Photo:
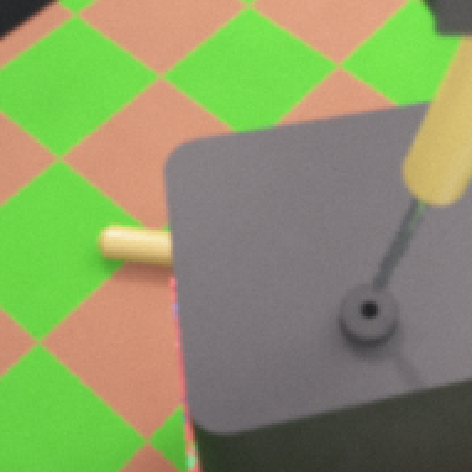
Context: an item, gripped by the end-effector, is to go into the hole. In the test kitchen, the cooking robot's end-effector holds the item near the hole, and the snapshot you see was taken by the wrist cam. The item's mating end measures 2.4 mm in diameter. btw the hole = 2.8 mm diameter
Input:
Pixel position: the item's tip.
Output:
x=375, y=292
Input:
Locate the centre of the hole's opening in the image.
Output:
x=369, y=309
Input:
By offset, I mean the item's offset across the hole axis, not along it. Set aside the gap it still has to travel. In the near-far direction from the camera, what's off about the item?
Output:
It's too far from the camera.
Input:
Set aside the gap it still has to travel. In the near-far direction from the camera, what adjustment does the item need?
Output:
Move it nearer the camera.
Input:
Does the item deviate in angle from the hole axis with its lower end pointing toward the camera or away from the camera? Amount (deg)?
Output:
Toward, 1°
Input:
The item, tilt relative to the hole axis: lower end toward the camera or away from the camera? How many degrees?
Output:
Toward, 1°
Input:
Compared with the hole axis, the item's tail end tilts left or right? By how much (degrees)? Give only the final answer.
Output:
Right, 11°
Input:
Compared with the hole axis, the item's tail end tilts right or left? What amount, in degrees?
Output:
Right, 11°
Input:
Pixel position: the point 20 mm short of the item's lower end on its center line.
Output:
x=411, y=222
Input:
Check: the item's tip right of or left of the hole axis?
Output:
Right
